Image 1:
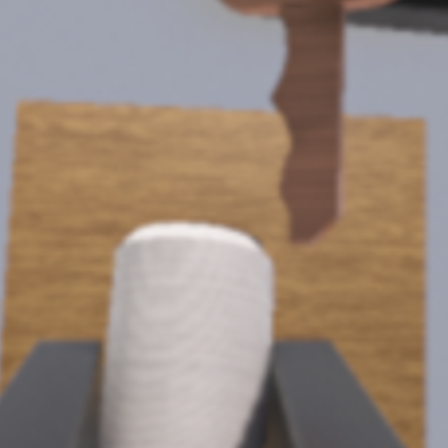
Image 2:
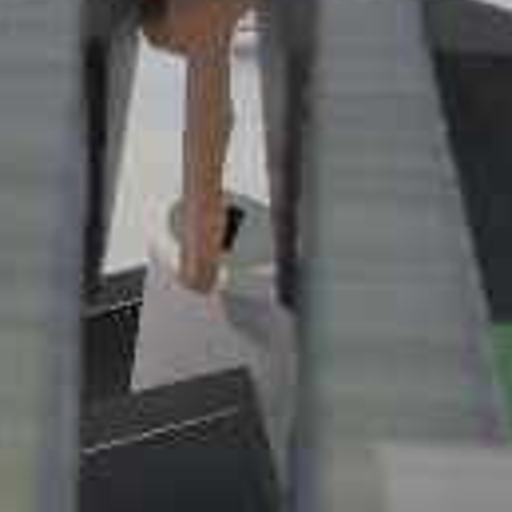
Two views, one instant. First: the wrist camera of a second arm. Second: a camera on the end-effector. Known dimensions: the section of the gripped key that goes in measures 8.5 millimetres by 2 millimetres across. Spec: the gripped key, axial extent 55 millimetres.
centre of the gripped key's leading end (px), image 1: x=302, y=244
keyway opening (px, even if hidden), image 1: x=197, y=243
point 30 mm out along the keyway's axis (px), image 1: x=215, y=1
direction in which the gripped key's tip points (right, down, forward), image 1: [-0.06, 0.95, -0.32]
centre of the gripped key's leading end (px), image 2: x=204, y=286
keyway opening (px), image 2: x=228, y=228
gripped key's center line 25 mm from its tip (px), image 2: x=213, y=52
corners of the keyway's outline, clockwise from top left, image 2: x=228, y=204, x=246, y=210, x=228, y=253, x=209, y=247
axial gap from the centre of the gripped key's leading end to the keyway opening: 0 mm
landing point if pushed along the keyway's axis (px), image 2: x=203, y=289
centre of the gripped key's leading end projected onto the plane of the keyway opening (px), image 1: x=302, y=246
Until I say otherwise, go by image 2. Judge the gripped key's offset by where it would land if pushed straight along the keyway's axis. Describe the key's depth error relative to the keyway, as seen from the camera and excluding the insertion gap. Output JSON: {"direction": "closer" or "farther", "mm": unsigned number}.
{"direction": "closer", "mm": 11}
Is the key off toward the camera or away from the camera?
toward the camera
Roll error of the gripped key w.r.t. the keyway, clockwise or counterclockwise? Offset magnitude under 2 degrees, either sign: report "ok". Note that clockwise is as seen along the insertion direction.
clockwise
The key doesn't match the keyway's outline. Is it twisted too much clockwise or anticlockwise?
clockwise
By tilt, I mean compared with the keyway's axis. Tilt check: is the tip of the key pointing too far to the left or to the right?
right
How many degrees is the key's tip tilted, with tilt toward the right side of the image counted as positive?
6°
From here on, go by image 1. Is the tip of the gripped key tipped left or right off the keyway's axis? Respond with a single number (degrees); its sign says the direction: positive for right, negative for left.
1
